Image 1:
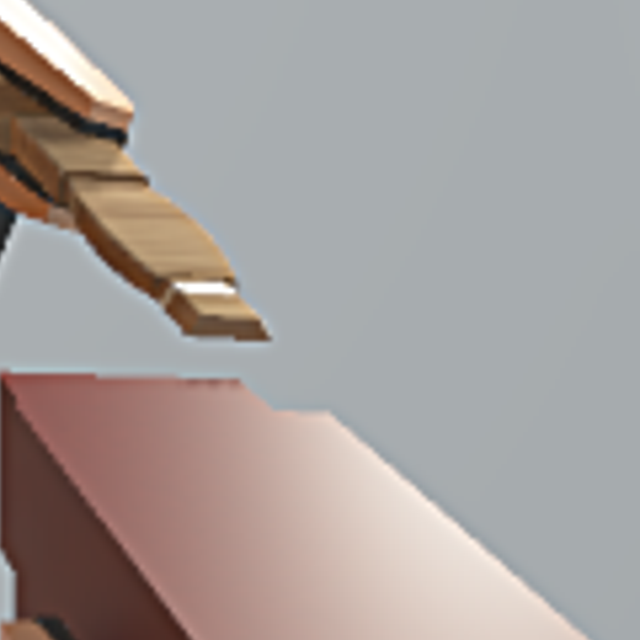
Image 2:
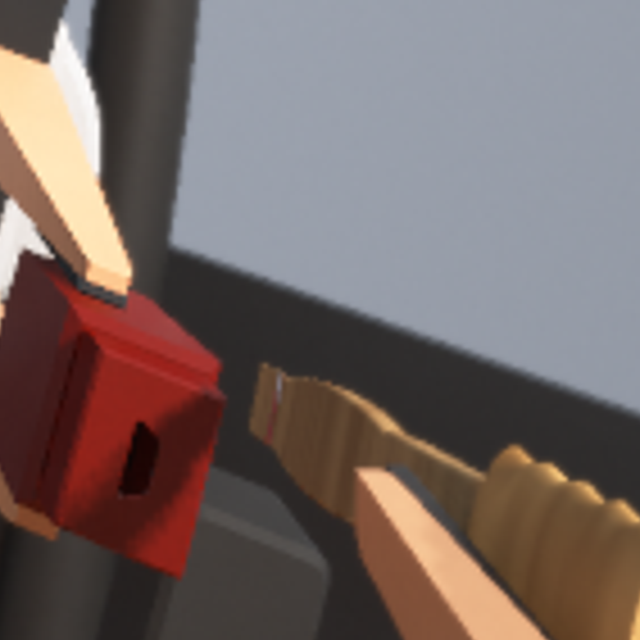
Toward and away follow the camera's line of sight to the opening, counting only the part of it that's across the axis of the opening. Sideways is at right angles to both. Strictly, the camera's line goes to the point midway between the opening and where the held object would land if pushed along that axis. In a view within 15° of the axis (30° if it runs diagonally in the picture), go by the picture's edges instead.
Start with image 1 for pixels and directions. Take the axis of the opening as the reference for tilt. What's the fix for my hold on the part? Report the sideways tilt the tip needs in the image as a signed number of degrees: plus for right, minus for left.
4°
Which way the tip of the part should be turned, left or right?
It should be turned to the right.
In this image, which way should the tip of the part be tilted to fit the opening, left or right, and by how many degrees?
Right, 4 degrees
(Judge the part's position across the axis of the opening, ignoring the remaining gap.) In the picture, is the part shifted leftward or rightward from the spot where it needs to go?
It's shifted rightward.
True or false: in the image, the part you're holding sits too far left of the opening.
False
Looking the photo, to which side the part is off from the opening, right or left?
Right
